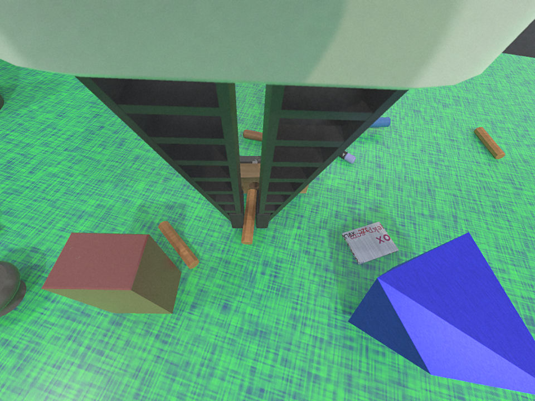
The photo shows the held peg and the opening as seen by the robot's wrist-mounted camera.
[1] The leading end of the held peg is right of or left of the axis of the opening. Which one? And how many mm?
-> 1.5 mm left
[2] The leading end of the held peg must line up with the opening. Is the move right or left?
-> right
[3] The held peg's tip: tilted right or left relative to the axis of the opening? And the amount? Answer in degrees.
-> 6° right
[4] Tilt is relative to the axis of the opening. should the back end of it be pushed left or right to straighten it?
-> right
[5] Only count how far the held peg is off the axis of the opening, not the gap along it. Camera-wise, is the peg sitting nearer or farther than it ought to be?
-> farther
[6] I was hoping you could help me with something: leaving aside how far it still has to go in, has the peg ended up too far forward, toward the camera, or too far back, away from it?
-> back
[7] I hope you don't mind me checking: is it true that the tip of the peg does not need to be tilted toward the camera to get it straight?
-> Yes
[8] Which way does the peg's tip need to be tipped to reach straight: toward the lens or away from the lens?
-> Away from the lens, by 9°.
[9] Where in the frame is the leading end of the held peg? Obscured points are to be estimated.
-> x=252, y=190
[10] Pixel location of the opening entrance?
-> x=254, y=185
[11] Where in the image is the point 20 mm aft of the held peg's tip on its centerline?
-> x=249, y=215
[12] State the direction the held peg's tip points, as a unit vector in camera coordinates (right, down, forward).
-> [0.08, -0.90, 0.43]
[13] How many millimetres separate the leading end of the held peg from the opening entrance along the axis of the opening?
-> 2.1 mm
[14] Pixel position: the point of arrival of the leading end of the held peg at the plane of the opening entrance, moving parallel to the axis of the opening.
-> x=252, y=188
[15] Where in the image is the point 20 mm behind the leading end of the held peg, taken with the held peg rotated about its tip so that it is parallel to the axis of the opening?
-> x=252, y=214
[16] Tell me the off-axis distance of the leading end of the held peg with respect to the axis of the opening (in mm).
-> 4.0
